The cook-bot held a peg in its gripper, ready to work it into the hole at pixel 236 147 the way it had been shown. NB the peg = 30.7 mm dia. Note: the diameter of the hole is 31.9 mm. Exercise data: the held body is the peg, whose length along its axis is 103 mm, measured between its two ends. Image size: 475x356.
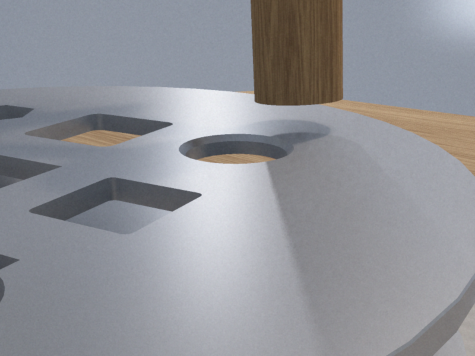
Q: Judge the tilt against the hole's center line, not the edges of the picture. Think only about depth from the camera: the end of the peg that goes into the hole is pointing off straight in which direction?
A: Toward the camera
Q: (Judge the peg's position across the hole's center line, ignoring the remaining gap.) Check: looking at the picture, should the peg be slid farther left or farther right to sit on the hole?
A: Farther left
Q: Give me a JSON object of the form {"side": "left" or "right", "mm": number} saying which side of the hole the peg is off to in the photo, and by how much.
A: {"side": "right", "mm": 20}
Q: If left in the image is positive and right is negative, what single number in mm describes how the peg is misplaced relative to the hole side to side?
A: -20 mm
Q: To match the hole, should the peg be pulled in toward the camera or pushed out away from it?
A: Pulled in
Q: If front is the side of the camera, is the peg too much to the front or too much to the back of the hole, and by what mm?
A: Too much to the back, 29 mm.
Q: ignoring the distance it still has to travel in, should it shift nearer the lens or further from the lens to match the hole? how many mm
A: nearer the lens, 29 mm
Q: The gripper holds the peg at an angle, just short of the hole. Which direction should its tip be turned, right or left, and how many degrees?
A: Left, 2 degrees
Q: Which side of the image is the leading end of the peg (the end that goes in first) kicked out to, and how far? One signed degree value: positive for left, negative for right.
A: -2°
